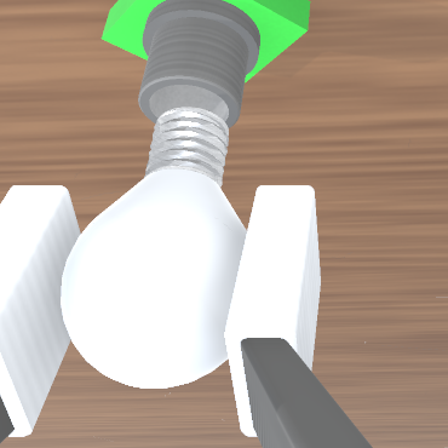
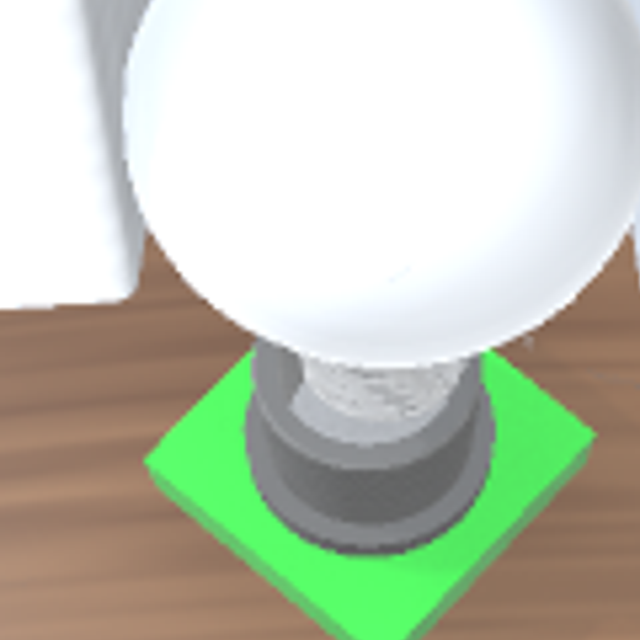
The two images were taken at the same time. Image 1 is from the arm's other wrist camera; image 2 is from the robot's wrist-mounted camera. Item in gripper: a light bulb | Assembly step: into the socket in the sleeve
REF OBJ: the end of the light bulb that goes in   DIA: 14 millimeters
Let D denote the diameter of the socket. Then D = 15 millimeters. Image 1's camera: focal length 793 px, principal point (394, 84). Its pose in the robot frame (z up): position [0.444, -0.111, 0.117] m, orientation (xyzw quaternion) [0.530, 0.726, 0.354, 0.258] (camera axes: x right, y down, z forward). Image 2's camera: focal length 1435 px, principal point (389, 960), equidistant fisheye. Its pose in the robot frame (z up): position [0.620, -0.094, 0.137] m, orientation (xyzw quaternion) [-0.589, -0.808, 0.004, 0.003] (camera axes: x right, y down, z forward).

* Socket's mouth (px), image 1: (189, 108)
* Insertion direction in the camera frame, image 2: [0.00, 0.01, 1.00]
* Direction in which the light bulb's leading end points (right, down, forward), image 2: [-0.02, 0.04, 1.00]
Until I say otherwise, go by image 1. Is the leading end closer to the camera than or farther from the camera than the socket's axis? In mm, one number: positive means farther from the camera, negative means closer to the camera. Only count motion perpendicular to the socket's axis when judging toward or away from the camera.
+0.2
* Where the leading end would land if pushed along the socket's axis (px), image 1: (196, 110)
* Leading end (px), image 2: (382, 348)
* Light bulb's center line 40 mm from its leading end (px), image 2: (391, 36)
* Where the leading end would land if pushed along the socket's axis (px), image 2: (382, 368)
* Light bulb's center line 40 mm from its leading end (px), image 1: (156, 332)
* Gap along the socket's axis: 4.0 mm
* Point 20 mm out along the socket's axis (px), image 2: (363, 246)
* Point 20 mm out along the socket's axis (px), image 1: (171, 200)
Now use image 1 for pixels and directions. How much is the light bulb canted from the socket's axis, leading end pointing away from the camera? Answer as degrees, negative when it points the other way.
+1.9
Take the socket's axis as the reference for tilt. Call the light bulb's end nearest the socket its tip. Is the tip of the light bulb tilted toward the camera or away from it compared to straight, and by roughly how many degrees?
Away from the camera, 1.9°
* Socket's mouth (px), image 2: (367, 361)
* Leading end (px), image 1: (193, 127)
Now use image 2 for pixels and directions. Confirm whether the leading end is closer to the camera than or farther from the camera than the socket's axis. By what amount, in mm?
Closer, 0.6 mm
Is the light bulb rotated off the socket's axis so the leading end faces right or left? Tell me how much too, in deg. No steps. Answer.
Left, 1.0 degrees
